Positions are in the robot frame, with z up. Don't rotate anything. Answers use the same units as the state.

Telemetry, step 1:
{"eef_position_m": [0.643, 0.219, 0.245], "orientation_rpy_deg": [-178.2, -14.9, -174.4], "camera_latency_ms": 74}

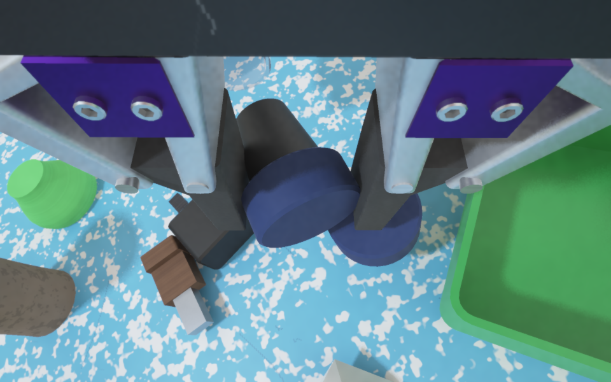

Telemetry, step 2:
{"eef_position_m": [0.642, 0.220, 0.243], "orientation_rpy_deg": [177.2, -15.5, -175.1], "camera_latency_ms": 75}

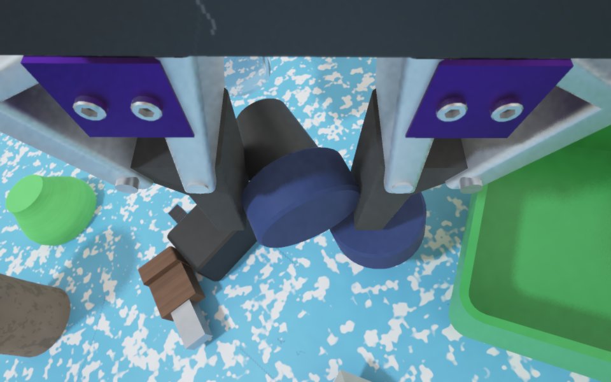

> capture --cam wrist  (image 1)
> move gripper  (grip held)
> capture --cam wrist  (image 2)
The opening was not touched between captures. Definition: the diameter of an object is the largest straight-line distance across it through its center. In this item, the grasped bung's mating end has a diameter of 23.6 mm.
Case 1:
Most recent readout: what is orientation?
[177.2, -15.5, -175.1]
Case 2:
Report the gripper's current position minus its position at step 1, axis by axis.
[-0.001, 0.001, -0.002]
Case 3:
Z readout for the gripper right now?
0.243 m
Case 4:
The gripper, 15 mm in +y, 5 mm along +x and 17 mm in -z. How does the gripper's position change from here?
[0.005, 0.015, -0.017]
